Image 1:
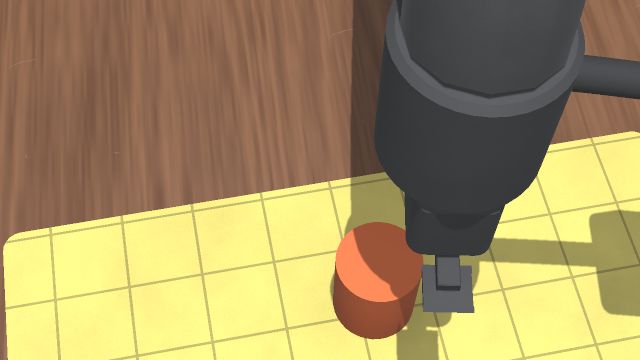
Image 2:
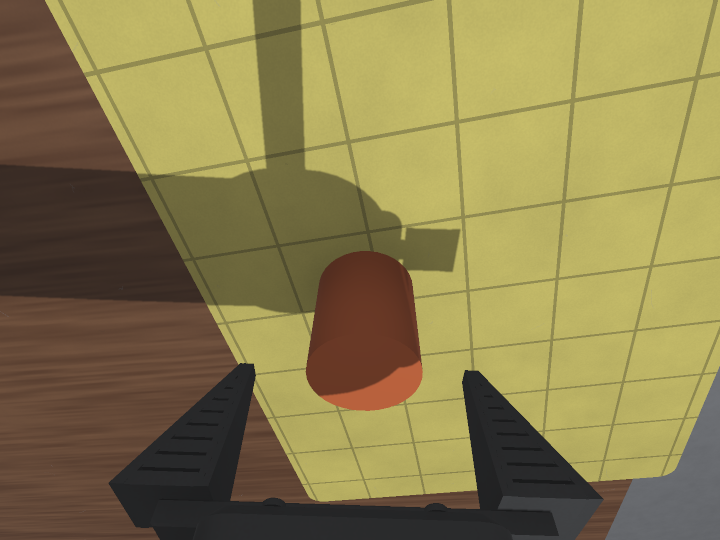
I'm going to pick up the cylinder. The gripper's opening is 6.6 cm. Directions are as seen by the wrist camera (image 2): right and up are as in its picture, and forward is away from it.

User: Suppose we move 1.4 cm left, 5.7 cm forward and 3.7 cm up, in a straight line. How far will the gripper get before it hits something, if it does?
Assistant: About 5.6 cm

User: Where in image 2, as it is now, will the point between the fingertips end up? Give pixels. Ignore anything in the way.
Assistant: [328, 260]

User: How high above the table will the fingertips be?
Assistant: 0.5 cm

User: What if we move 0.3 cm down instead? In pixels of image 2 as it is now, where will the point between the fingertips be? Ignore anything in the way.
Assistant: [359, 382]

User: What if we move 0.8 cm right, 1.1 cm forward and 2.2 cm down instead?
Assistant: [381, 430]

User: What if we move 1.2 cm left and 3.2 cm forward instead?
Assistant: [327, 353]

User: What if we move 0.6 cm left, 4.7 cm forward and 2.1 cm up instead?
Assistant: [345, 297]
